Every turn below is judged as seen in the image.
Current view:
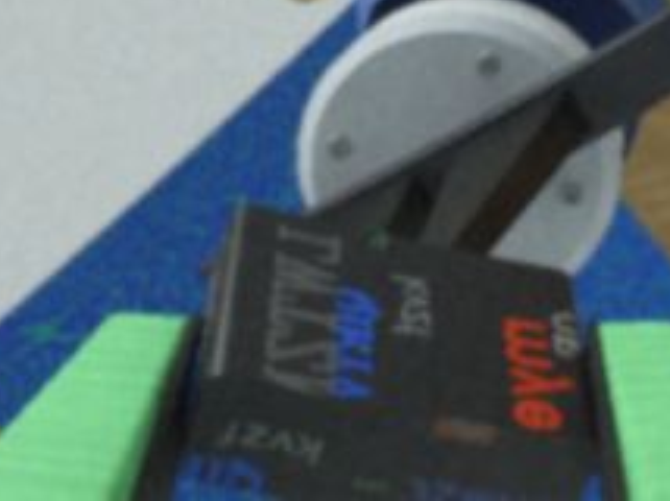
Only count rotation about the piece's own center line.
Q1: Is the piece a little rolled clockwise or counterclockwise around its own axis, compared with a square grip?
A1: Clockwise
